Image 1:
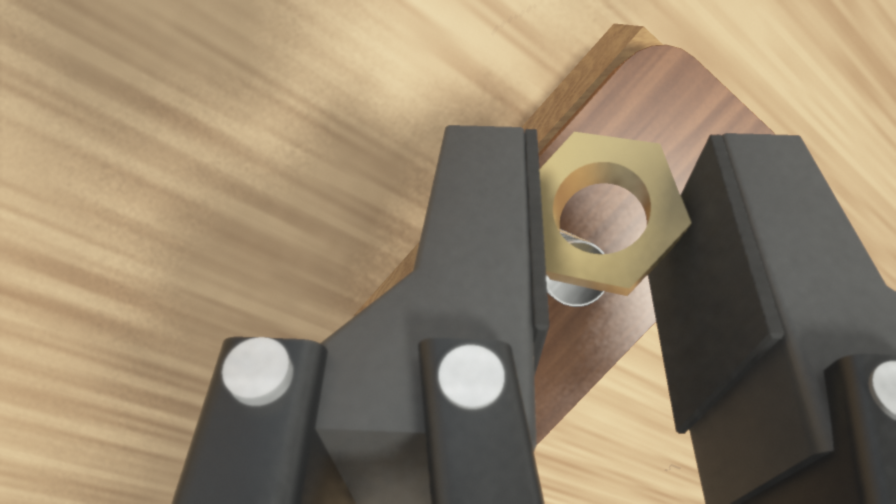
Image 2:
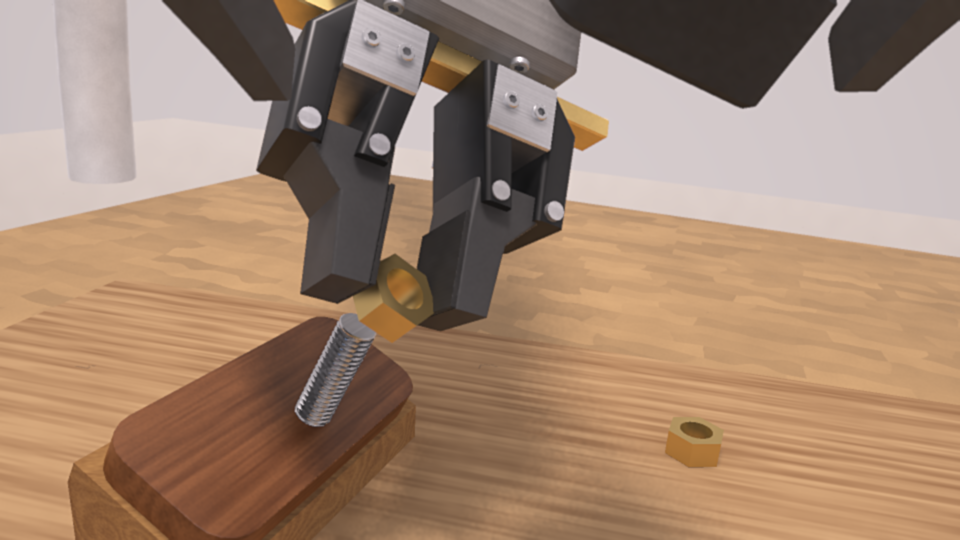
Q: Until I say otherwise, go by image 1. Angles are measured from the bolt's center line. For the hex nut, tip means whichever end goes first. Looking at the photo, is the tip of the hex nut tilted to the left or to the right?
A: To the right.
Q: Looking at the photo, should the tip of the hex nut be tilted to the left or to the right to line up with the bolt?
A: To the left.
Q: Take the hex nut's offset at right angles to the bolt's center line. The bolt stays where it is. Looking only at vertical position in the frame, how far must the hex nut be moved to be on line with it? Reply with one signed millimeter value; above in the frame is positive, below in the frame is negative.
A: -8 mm
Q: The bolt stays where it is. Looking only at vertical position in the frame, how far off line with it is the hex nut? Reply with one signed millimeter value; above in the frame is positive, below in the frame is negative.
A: +8 mm
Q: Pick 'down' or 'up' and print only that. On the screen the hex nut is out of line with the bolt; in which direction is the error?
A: up
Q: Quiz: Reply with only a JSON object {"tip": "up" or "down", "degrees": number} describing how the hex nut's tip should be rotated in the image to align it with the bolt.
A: {"tip": "up", "degrees": 16}
